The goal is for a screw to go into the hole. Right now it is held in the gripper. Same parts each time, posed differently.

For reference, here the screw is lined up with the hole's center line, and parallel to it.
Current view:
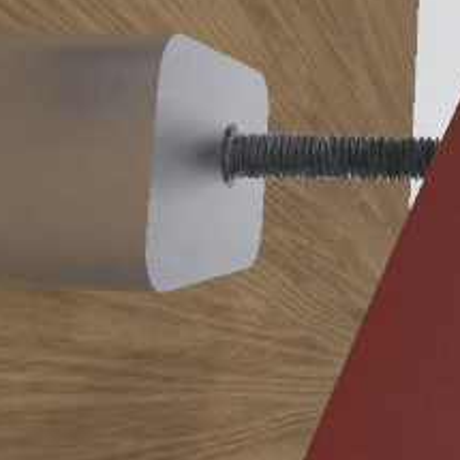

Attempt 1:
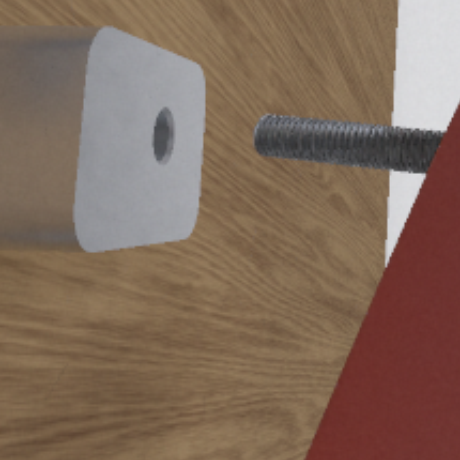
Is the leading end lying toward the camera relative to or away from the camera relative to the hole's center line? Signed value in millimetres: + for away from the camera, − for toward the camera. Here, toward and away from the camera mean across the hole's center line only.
-1
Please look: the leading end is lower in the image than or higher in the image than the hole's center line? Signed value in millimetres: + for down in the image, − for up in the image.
0
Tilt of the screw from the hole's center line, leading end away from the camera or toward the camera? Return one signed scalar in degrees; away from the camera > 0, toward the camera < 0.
19
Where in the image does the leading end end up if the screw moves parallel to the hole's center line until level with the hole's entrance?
x=161, y=133

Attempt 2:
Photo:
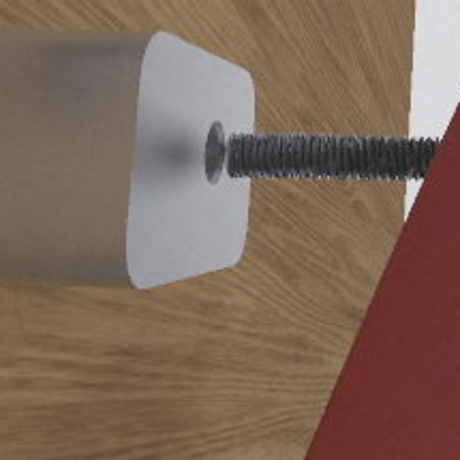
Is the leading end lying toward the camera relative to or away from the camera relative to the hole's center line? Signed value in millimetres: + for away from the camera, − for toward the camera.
0
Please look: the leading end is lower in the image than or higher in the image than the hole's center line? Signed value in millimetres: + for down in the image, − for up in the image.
0
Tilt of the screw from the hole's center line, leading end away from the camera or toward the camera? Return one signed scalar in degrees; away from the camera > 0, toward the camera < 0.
0
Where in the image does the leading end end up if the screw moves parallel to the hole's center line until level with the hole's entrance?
x=214, y=154

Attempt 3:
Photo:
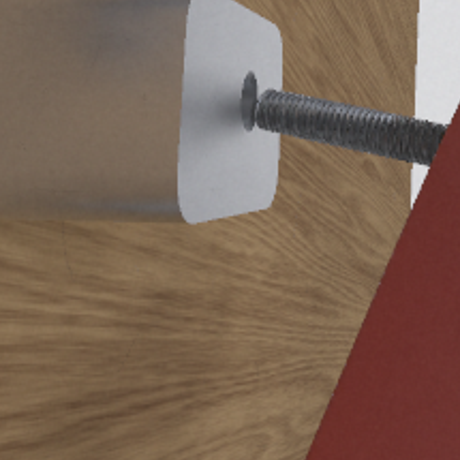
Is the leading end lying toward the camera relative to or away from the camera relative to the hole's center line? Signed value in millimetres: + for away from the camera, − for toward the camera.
4
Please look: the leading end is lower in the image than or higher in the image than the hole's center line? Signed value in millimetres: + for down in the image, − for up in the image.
1
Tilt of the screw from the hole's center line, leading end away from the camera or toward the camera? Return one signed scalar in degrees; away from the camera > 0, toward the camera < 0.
18
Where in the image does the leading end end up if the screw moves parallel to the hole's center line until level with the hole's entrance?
x=258, y=108

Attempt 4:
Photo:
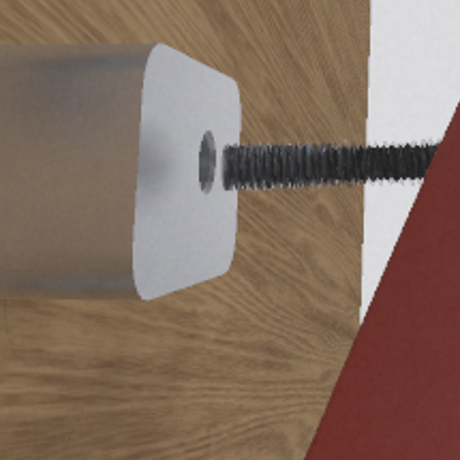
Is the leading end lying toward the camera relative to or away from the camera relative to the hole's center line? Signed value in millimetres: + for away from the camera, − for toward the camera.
-6
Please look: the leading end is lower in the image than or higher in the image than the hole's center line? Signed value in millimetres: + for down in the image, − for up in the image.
1
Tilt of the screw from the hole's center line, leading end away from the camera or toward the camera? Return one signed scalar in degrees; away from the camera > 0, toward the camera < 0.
-4
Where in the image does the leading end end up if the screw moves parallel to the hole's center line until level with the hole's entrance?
x=194, y=167

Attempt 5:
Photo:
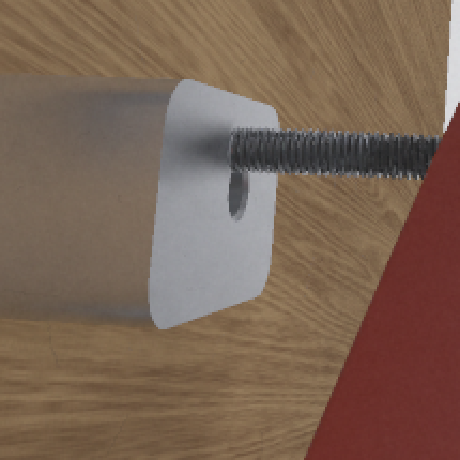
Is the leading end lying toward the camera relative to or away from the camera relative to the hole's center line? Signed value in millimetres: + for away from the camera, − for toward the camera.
-3
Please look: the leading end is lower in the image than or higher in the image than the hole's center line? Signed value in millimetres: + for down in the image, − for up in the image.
-5
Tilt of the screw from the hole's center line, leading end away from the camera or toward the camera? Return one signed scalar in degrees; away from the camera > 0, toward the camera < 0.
0
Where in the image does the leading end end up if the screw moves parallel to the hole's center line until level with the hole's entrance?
x=233, y=149

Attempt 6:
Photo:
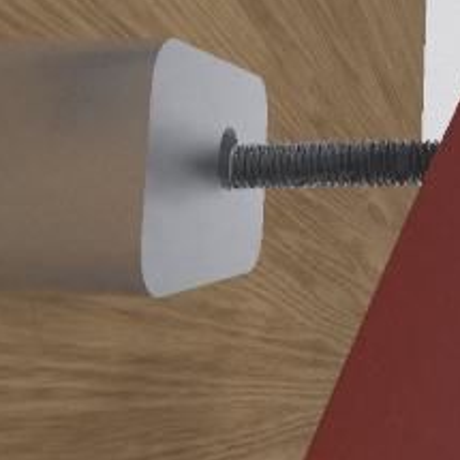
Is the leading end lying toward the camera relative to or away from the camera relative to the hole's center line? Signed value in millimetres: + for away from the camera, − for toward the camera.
1
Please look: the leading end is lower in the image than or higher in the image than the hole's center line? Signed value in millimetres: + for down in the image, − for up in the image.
1
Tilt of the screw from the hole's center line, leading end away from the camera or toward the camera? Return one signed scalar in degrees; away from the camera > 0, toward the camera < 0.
2
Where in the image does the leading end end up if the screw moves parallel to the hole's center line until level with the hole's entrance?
x=231, y=166

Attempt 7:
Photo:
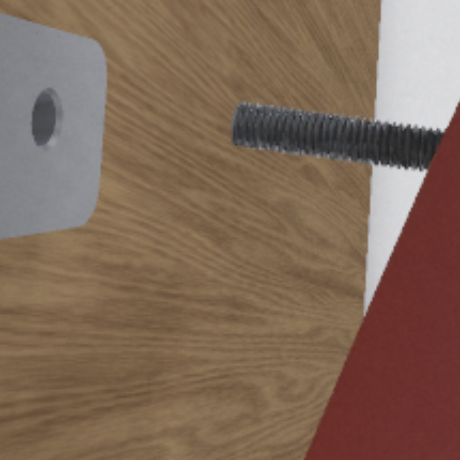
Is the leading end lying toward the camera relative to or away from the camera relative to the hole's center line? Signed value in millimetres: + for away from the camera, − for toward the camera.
0
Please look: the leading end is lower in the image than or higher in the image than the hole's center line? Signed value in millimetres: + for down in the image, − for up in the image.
0
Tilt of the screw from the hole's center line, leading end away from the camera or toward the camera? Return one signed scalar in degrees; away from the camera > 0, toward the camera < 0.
3
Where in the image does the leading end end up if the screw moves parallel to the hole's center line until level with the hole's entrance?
x=45, y=120
